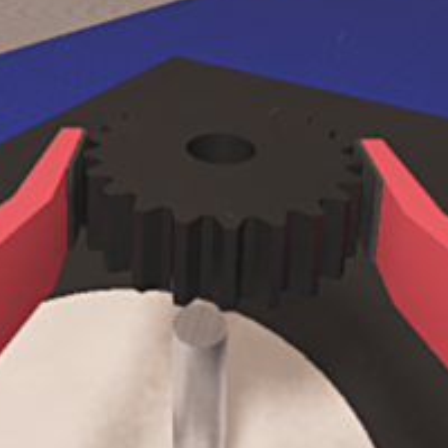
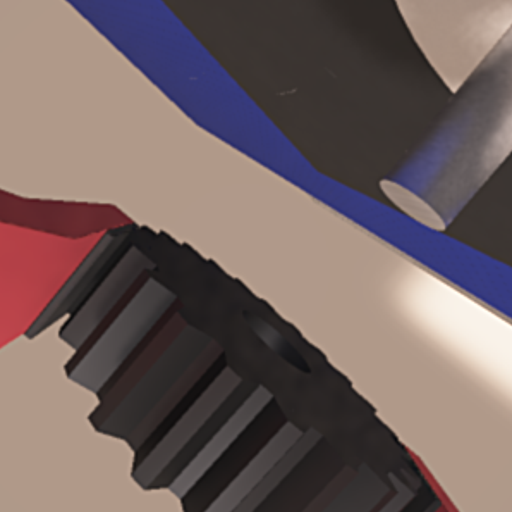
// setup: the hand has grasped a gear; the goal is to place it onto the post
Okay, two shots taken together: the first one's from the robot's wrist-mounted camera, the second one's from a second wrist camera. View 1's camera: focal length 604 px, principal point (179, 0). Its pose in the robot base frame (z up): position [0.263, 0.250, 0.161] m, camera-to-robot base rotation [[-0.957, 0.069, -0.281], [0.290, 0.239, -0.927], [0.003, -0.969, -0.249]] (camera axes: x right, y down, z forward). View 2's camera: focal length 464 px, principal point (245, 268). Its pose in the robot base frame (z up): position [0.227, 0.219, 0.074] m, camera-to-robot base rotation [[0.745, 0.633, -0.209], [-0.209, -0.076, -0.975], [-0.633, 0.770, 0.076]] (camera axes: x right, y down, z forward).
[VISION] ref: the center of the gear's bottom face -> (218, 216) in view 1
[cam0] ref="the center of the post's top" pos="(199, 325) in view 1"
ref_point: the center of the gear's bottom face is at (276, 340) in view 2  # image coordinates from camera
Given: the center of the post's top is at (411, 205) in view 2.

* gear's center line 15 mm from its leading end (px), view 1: (221, 150)
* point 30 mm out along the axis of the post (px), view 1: (201, 208)
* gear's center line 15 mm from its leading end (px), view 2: (215, 409)
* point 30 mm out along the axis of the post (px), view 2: (291, 348)
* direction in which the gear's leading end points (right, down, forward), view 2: [0.65, -0.75, -0.11]
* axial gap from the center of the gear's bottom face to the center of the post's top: 30 mm
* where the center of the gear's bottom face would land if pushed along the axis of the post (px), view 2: (402, 190)
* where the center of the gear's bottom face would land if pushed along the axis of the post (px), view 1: (215, 336)
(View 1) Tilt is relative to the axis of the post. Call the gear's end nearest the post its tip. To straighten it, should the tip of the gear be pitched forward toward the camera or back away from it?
The tip should be pitched back away from the camera.
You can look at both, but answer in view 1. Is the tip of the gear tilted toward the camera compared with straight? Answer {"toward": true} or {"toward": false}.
{"toward": true}
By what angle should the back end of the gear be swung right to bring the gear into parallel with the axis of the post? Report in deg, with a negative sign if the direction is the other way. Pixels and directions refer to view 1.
-1
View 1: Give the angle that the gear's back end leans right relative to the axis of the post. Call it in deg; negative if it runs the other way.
1
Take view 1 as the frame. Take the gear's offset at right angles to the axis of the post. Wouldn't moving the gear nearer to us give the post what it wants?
No
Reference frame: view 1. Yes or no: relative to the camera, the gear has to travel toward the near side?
No
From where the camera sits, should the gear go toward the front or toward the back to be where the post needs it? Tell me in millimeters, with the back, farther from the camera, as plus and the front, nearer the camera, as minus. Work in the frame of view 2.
+4 mm
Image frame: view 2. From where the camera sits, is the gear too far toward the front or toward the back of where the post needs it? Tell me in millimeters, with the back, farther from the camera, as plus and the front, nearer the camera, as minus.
-4 mm
